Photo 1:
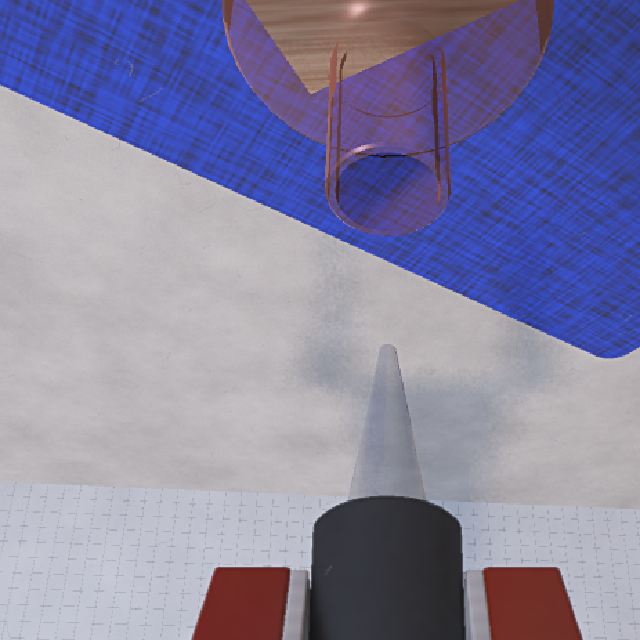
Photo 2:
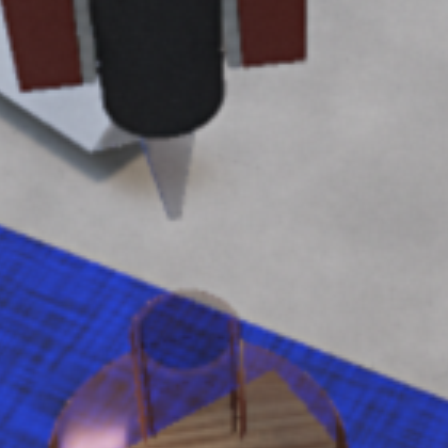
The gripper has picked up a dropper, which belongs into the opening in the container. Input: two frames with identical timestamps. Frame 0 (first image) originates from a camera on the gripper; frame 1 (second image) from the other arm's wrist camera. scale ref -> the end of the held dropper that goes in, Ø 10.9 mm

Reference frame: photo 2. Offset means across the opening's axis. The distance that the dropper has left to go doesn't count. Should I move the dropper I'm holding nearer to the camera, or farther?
I should move it nearer.
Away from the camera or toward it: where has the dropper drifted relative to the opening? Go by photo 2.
Away from it
